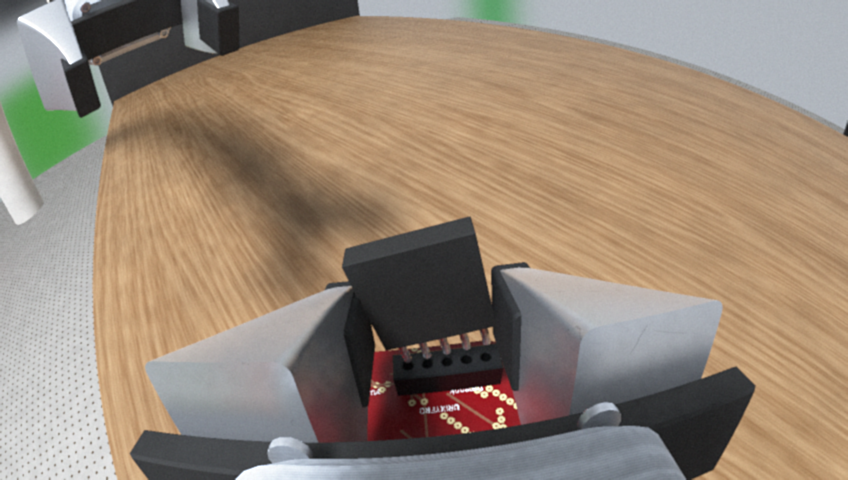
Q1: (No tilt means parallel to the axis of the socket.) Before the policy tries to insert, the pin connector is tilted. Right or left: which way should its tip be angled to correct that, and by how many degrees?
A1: Left, 10.5 degrees
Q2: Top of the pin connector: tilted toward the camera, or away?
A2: Away
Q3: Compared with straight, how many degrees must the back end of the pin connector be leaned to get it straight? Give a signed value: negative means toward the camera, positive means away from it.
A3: -4.5°
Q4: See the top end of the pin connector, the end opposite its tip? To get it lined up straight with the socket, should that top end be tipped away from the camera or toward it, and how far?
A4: Toward the camera, 4.5 degrees.
